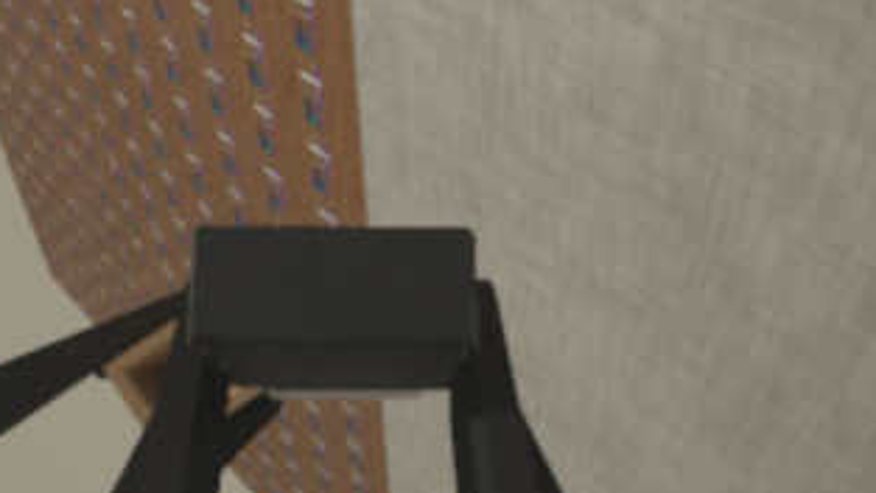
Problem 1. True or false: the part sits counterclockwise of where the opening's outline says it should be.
False.
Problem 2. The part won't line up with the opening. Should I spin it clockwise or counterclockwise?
Spin it 35° counterclockwise.
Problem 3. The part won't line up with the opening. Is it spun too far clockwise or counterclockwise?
It's spun 35° too far clockwise.
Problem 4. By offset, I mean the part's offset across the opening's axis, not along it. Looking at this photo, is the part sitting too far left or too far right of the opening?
It's sitting too far right.
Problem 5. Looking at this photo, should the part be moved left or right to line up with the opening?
It should be moved left.
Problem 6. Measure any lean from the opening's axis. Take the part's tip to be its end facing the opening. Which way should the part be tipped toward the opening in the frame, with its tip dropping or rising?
rising
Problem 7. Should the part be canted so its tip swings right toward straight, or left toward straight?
Left
